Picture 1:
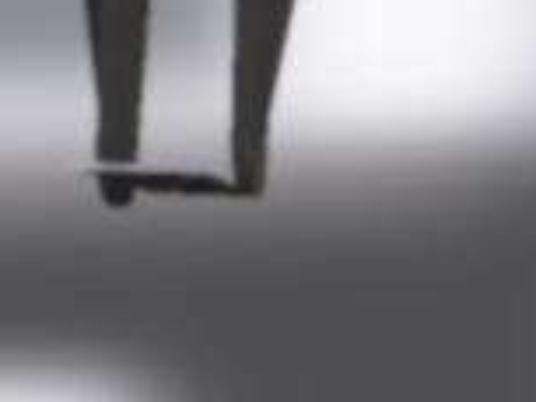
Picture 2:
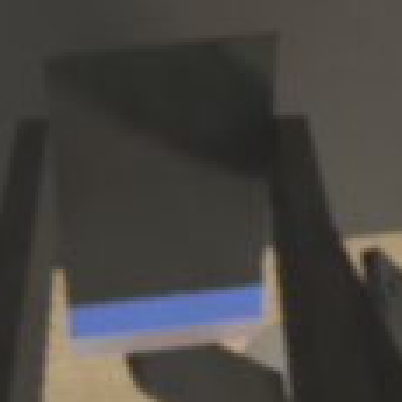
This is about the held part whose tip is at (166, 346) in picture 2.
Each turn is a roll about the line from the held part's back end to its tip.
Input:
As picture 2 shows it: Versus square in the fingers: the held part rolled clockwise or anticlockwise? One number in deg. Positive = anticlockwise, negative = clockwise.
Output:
+7

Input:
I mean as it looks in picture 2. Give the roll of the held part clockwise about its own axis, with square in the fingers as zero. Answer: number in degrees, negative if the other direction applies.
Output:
-7

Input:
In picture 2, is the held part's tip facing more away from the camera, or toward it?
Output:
Away

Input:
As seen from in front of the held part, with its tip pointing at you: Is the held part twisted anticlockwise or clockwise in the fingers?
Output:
Clockwise
